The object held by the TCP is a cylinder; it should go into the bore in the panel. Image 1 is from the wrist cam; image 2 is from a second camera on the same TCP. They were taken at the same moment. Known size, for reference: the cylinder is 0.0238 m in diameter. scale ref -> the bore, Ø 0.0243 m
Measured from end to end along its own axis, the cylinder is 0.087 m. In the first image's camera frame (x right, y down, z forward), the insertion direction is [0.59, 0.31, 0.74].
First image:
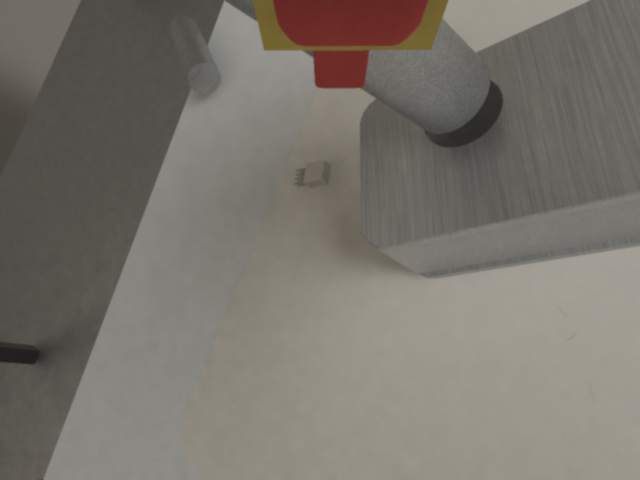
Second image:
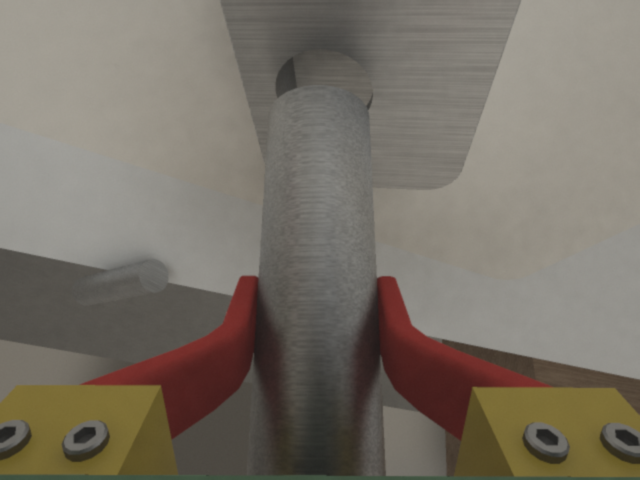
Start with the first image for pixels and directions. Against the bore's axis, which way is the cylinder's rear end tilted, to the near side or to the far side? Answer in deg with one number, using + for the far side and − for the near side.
-2.5
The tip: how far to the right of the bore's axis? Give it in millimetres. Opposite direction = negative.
-0.1
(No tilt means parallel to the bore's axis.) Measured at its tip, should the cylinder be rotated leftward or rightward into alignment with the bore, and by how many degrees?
Leftward, 11.6°
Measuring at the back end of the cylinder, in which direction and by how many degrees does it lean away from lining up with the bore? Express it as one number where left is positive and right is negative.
+11.6°
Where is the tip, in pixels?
[449, 94]
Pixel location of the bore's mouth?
[460, 111]
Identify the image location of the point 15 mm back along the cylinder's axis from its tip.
[420, 70]
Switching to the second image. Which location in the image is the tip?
[318, 120]
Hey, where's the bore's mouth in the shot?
[323, 94]
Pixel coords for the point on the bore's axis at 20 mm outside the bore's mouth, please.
[313, 154]
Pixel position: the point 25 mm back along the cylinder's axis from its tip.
[318, 217]
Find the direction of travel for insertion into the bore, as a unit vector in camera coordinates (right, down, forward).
[0.12, -0.85, 0.51]
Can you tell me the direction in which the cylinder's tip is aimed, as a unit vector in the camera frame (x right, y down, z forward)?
[0.00, -0.94, 0.35]
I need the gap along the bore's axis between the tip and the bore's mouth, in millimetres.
9.2 mm
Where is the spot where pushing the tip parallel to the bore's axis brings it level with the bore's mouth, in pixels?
[323, 94]
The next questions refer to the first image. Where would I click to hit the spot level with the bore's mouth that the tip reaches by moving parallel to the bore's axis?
[460, 111]
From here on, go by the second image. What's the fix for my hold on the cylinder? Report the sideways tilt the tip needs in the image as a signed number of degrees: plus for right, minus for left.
7.7°
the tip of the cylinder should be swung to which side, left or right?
right
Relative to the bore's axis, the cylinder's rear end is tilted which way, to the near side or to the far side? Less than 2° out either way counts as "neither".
far side
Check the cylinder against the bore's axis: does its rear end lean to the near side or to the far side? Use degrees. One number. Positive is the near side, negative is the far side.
-9.1
